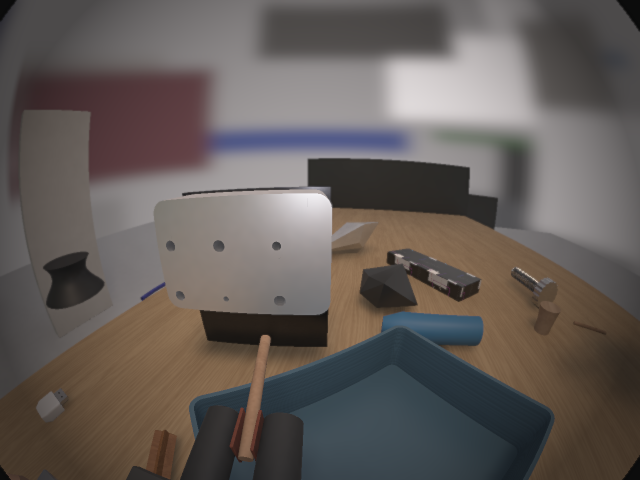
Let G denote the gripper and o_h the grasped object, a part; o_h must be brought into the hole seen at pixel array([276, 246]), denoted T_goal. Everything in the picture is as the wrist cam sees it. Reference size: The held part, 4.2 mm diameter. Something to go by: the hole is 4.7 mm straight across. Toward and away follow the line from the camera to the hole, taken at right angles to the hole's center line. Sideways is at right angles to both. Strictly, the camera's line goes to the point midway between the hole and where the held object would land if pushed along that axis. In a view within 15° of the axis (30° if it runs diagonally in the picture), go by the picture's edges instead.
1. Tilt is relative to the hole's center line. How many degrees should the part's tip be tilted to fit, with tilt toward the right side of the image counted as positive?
3.2°

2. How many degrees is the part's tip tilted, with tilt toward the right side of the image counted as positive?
-3.2°

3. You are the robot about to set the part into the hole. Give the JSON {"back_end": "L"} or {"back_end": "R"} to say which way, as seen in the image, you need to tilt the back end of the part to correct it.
{"back_end": "L"}

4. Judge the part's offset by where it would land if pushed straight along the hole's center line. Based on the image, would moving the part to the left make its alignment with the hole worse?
No

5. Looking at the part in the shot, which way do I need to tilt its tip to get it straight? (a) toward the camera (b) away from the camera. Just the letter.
b

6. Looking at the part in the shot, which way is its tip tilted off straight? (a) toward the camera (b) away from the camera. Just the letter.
a

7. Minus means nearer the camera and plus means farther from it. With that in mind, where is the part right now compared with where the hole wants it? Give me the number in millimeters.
+27.3 mm

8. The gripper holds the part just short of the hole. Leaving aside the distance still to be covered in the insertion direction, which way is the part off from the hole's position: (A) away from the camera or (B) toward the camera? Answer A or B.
A
